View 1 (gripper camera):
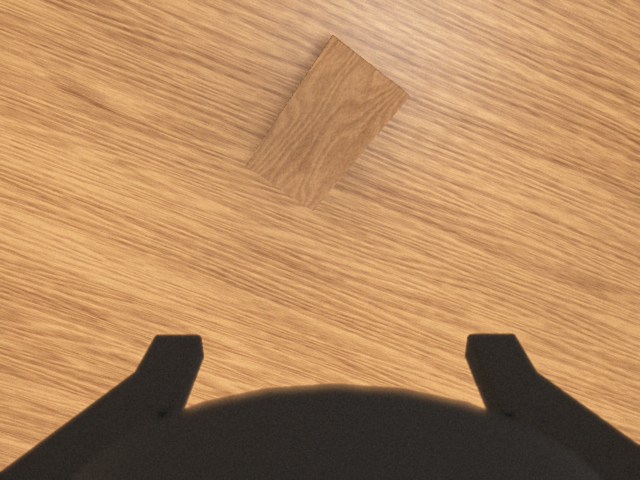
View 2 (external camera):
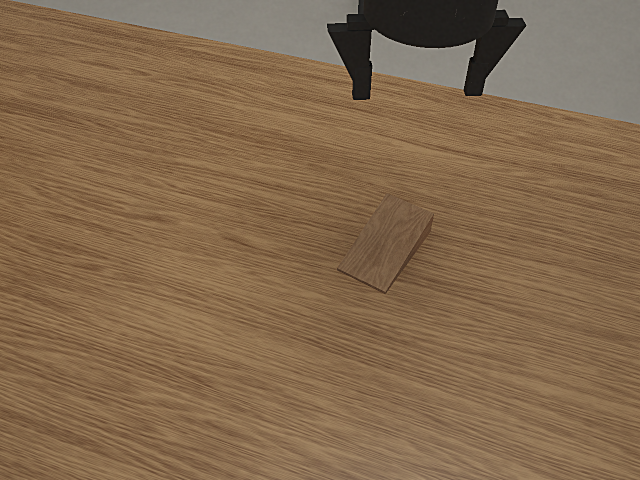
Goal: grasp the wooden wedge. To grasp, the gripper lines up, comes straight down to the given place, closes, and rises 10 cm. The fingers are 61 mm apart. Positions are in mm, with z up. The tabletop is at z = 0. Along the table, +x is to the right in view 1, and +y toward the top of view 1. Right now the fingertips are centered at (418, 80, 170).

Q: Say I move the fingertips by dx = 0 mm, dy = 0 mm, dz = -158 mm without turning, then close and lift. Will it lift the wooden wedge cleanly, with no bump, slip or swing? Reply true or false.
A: false
